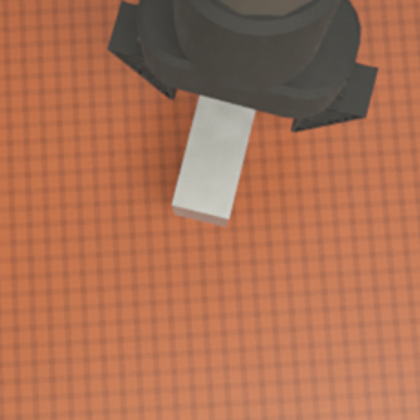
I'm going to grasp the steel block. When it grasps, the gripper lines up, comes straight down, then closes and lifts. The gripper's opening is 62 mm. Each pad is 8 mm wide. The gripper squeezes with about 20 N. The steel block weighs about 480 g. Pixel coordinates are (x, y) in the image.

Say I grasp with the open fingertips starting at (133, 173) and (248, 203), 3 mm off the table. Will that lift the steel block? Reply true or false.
true
